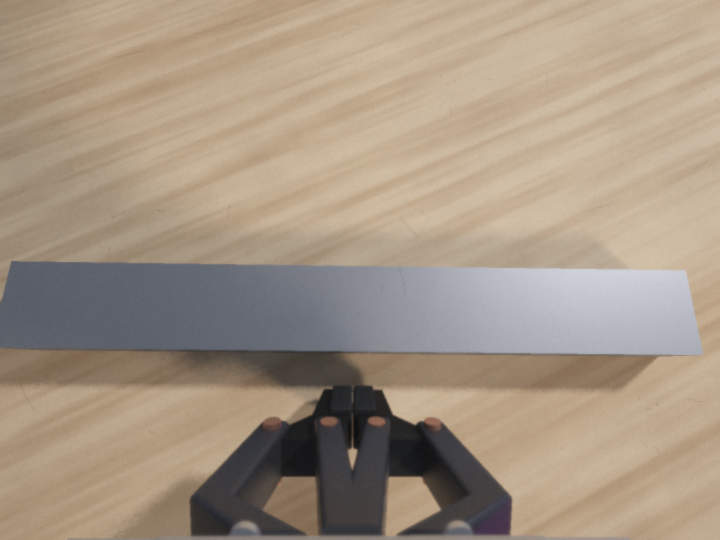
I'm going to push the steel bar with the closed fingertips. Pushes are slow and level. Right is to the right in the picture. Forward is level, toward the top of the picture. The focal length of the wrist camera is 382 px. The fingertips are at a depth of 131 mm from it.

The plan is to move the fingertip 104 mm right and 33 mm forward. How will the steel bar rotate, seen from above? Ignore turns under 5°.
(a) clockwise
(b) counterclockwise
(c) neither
b
